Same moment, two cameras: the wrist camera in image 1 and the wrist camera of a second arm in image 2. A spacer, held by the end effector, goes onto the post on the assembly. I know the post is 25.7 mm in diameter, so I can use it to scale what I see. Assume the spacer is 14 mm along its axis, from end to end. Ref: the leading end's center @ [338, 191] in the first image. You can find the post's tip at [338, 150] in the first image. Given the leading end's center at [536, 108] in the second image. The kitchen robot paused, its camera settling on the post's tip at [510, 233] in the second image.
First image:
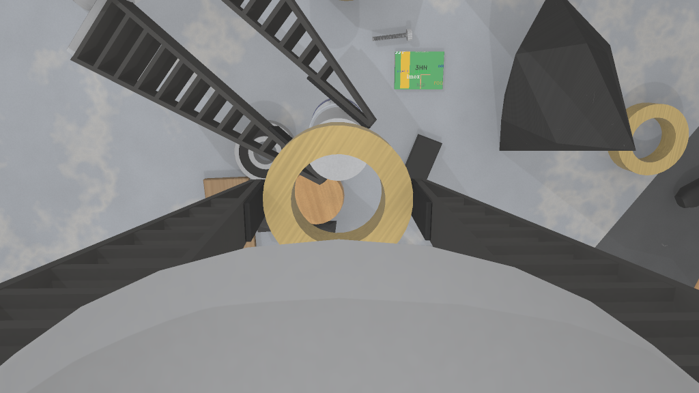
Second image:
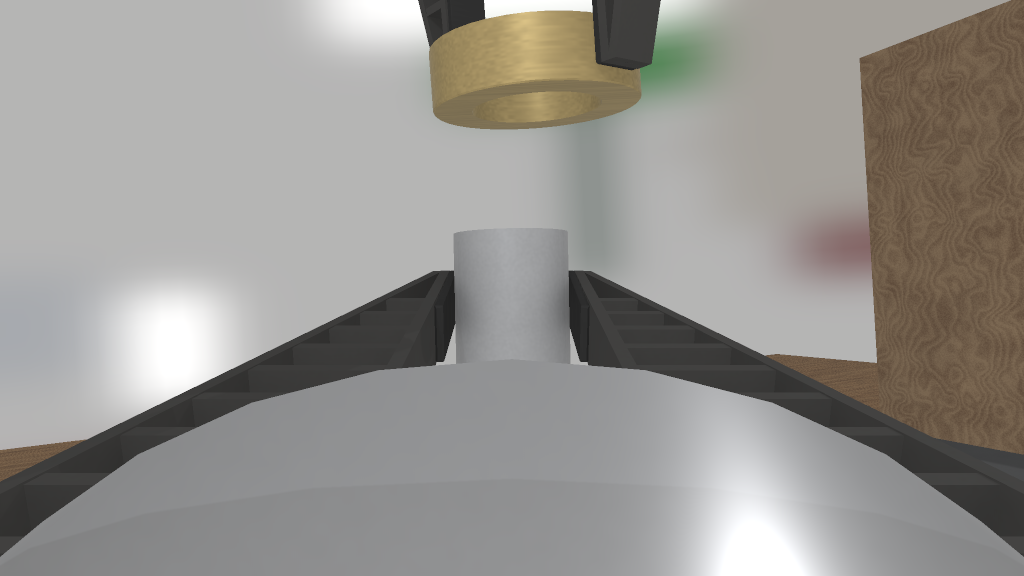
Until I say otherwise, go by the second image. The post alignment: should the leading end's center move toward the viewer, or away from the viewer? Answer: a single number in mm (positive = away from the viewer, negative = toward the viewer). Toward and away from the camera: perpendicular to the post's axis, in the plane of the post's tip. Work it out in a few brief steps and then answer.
Leading end at [536, 108], post at [510, 233]
Gap along the axis ≈ 29.5 mm
Pushed straight on, it lands at [539, 234]
Its miss has a component of 2.0 px away from the viewer
Scale that way ≈ 0.35 px/mm
Offset = 2.0 / 0.35 = 5.7 mm
So: -5.7

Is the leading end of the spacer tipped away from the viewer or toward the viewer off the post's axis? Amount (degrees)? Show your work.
Leading end at [536, 108]
10 mm back along its center line: [533, 65]
If it were straight, that would be at [535, 65]
The difference has a component of 0.5 px toward the viewer
At about 1.41 px/mm, that's 0.5 / 1.41 = 0.4 mm
Its rear end leans asin(0.4 / 10) = 2° that way, so its leading end points away from the viewer
So: 2° away

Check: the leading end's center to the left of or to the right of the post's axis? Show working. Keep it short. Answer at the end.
Leading end at [536, 108], post at [510, 233]
Gap along the axis ≈ 29.5 mm
Pushed straight on, it lands at [539, 234]
Its miss has a component of 29.1 px to the right
Scale that way ≈ 4.36 px/mm
Offset = 29.1 / 4.36 = 6.7 mm
So: right

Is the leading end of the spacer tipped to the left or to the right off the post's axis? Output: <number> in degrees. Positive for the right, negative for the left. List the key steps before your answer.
Leading end at [536, 108]
10 mm back along its center line: [533, 65]
If it were straight, that would be at [535, 65]
The difference has a component of 2.0 px to the left
At about 4.29 px/mm, that's 2.0 / 4.29 = 0.5 mm
Its rear end leans asin(0.5 / 10) = 3° that way, so its leading end points to the right
So: 3
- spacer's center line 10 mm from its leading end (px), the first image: [338, 198]
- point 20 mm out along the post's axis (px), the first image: [338, 161]
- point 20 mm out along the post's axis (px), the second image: [508, 144]
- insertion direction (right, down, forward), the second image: [0.02, 1.00, 0.00]
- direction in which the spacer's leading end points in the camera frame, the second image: [0.07, 1.00, 0.04]
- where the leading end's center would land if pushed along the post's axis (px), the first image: [338, 171]

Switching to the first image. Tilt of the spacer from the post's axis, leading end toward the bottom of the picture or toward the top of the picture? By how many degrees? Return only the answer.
3° down
